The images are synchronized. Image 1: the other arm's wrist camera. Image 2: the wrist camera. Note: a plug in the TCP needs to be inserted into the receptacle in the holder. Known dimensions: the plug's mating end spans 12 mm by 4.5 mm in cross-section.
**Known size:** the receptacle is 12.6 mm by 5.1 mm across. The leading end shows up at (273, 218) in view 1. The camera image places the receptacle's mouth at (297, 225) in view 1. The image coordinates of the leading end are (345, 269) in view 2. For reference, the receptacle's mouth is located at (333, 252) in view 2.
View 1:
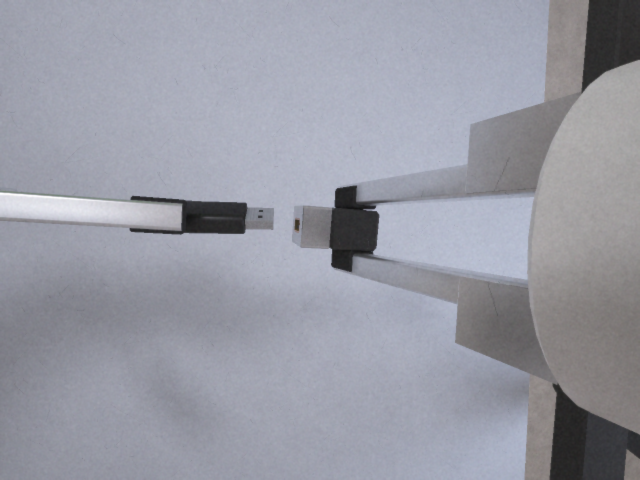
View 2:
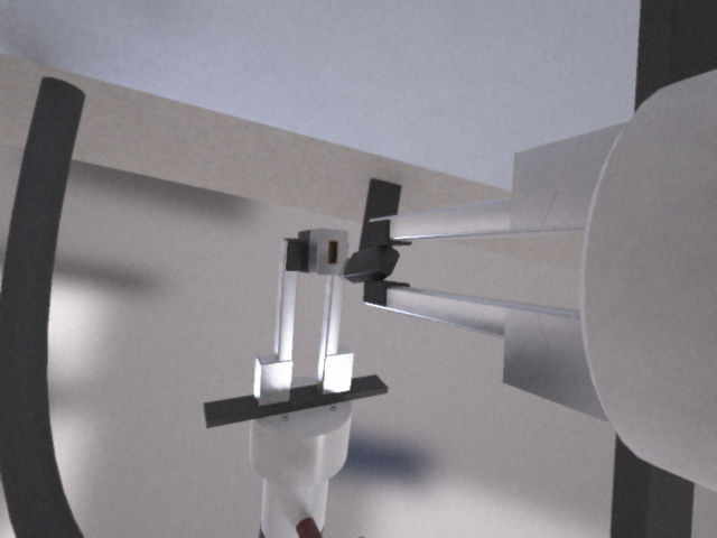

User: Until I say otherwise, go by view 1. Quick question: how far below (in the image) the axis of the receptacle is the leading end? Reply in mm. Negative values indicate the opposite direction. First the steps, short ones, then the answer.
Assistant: Leading end at (273, 218), receptacle at (297, 225)
Gap along the axis ≈ 12.1 mm
Pushed straight in, it lands at (300, 220)
Its miss has a component of 4.9 px toward the top of the picture
Scale that way ≈ 2.17 px/mm
Offset = 4.9 / 2.17 = 2.3 mm
Answer: -2.3

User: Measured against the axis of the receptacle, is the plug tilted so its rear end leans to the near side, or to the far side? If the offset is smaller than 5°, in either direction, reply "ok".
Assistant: Far side

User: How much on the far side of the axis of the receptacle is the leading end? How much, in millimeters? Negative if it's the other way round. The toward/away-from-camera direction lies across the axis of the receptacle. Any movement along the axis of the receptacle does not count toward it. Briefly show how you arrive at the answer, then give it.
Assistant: View 1: leading end at (273, 218), receptacle at (297, 225)
View 2: leading end at (345, 269), receptacle at (333, 252)
Let g be the gap along the axis, d the offset away from view 1's camera, and s the offset downward in view 1
s ≈ -2.2 mm
In view 1 it looks 10.3 mm out along the axis: 0.99 g + 0.17 d = 10.3
In view 2 it looks 9.5 mm across the axis (down is positive): -1.0 d - 0.02 s = 9.5
Solving: g = 12.0 mm, d = -9.5 mm
Answer: -9.5

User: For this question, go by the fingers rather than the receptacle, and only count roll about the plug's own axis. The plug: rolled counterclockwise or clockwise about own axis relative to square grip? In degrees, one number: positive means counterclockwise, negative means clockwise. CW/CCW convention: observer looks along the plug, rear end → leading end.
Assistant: -27

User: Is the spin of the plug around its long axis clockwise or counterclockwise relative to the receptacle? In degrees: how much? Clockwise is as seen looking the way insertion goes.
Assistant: Clockwise, 28°
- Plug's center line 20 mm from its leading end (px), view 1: (227, 217)
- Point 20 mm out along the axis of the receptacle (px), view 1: (254, 222)
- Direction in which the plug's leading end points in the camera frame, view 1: [0.99, 0.02, 0.12]
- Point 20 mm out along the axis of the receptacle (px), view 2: (348, 252)
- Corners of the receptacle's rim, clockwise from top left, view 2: (329, 240), (337, 241), (336, 263), (328, 263)
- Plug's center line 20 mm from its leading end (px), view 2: (361, 266)
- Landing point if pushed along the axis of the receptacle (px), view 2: (336, 268)
